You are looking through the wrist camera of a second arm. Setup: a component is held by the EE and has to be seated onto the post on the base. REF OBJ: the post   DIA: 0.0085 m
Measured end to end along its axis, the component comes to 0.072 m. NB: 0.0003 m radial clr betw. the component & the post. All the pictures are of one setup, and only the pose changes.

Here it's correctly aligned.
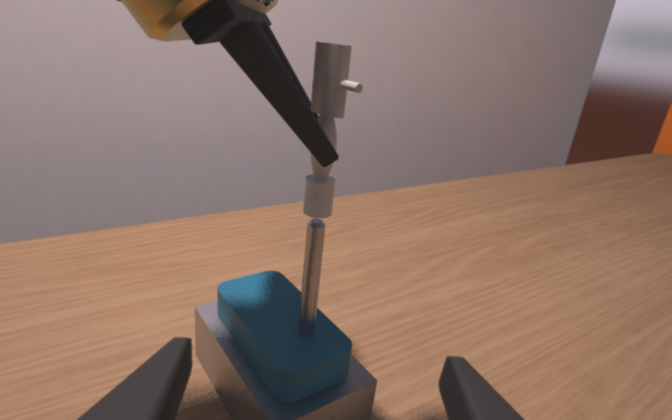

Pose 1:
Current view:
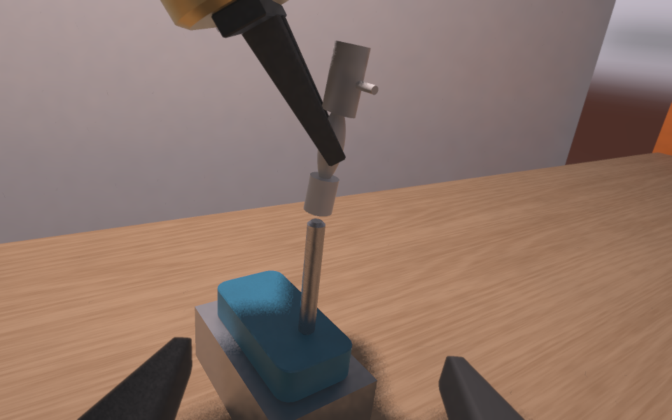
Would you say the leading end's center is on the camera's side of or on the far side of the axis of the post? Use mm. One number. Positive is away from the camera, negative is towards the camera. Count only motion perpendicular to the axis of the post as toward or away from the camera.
0.0
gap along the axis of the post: 4.9 mm

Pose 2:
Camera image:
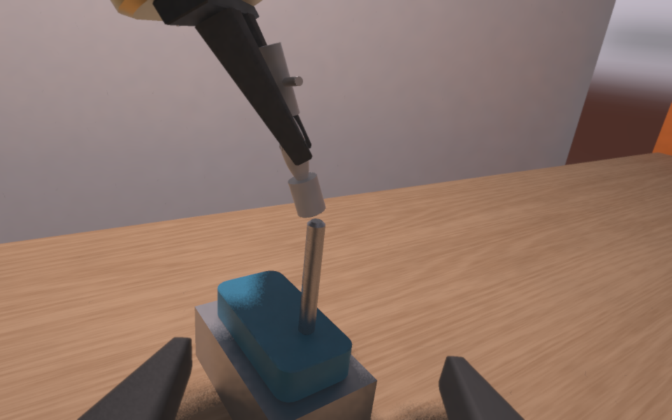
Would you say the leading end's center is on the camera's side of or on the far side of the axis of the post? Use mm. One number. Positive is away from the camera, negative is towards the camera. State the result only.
0.0
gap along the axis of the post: 4.4 mm

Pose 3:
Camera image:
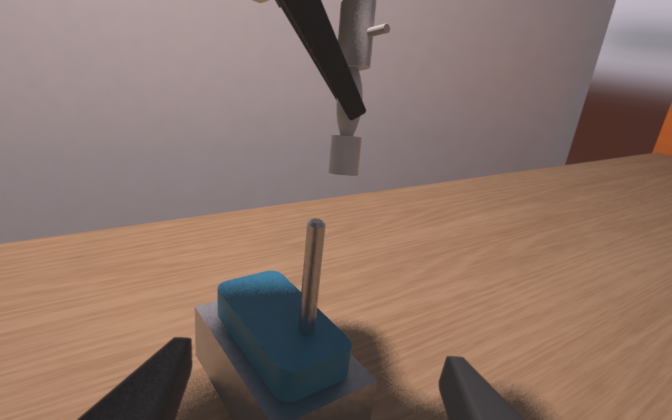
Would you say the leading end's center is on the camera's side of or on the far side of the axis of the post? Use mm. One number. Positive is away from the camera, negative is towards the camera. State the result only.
-0.3
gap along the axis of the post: 23.4 mm

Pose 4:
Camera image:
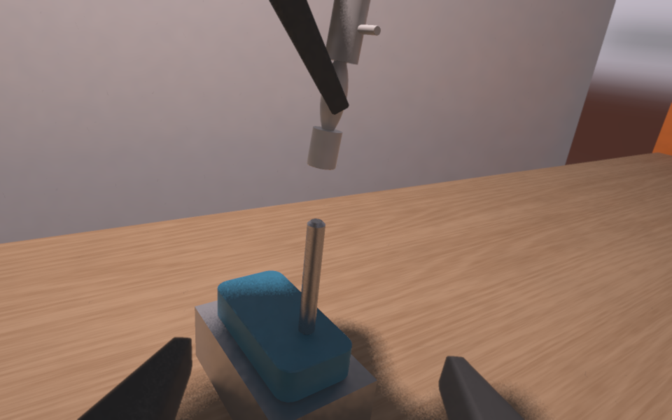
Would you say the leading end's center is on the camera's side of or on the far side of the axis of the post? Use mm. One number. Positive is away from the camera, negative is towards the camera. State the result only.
5.0
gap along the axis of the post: 24.5 mm

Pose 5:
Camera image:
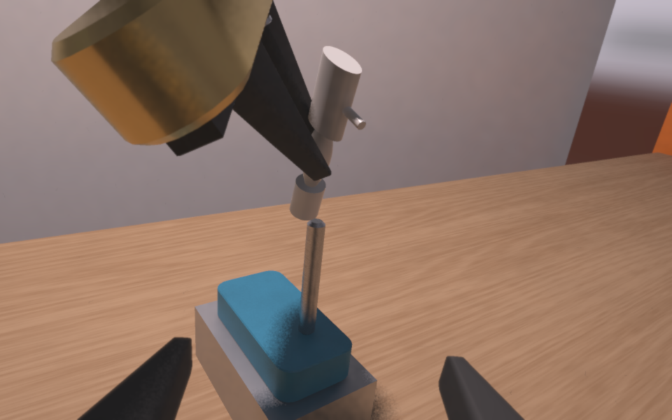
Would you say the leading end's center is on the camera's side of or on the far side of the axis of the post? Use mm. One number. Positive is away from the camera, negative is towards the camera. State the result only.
-0.5
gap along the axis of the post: 4.7 mm

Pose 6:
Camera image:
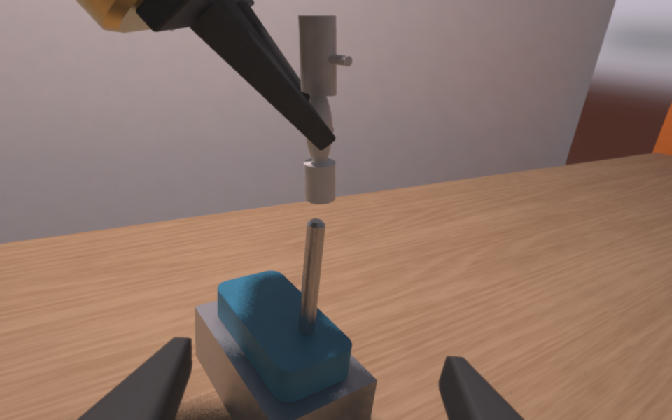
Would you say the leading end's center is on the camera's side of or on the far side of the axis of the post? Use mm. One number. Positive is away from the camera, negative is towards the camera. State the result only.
-6.5
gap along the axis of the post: 13.4 mm

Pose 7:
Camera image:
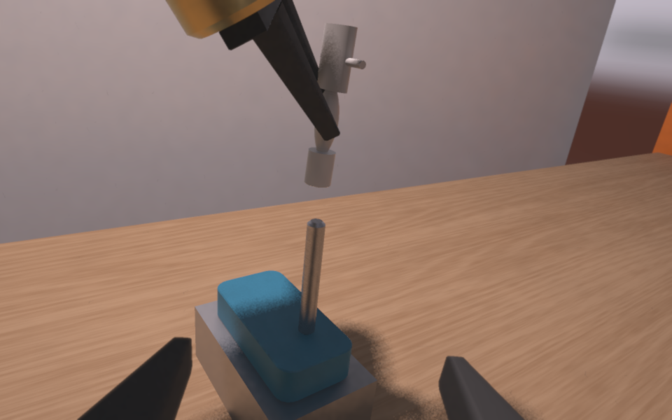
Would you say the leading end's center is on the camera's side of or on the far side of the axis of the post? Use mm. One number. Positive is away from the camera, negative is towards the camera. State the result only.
19.7
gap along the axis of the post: 11.2 mm
